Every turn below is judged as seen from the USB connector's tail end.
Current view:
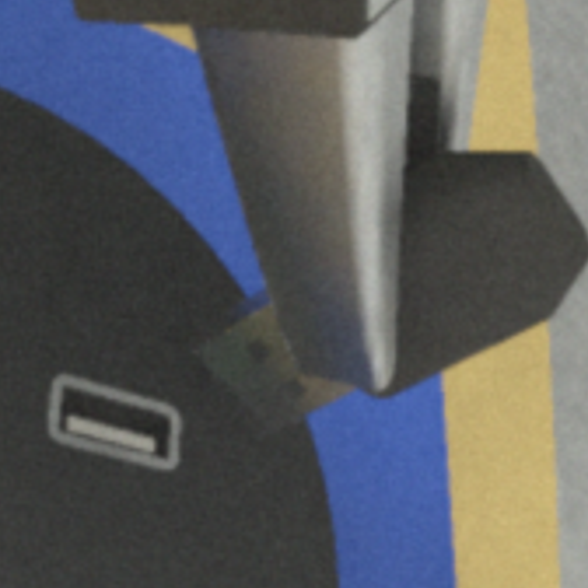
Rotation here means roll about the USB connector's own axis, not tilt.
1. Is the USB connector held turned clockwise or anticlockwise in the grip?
Anticlockwise
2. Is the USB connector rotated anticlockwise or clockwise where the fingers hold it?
Anticlockwise
